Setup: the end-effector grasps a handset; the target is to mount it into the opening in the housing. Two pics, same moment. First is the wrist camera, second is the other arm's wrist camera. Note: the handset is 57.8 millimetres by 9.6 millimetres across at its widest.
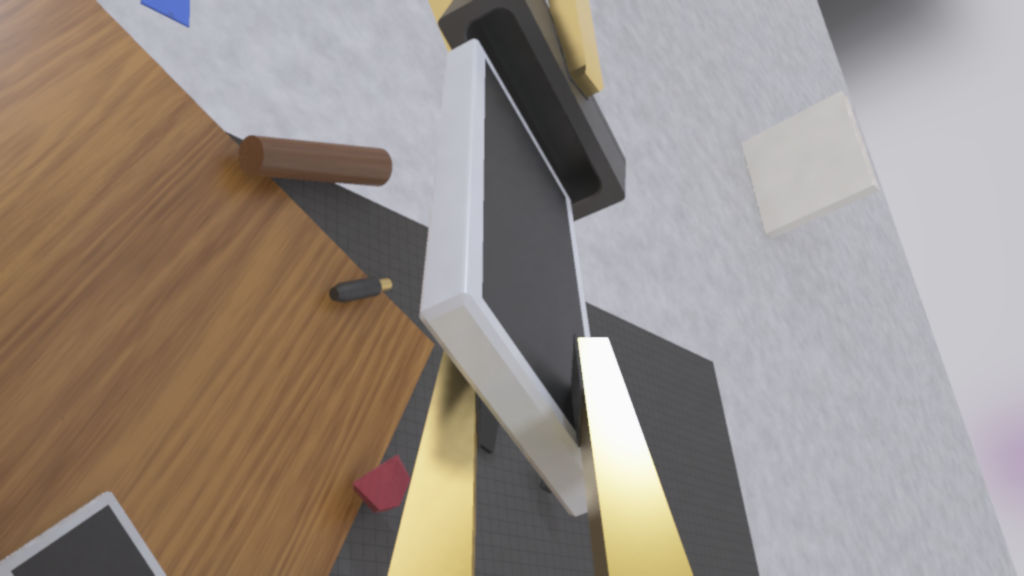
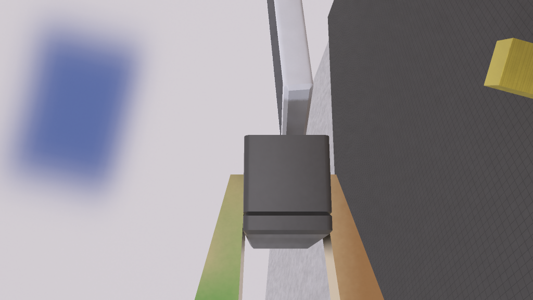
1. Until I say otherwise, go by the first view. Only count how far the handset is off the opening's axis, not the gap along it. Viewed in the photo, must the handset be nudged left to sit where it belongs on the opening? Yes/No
No
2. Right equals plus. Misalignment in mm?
-5.1 mm
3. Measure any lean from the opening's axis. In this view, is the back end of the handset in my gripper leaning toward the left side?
No
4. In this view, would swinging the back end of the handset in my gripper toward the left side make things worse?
No
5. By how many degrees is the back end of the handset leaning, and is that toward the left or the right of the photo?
9°, toward the right.
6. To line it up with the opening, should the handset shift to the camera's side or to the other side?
the camera's side
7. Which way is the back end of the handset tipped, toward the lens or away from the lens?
Away from the lens
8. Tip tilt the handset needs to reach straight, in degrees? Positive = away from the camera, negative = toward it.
+3°
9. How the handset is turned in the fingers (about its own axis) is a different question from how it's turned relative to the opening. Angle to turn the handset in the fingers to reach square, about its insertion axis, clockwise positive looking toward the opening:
+29°
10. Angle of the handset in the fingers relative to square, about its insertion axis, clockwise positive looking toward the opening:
-29°
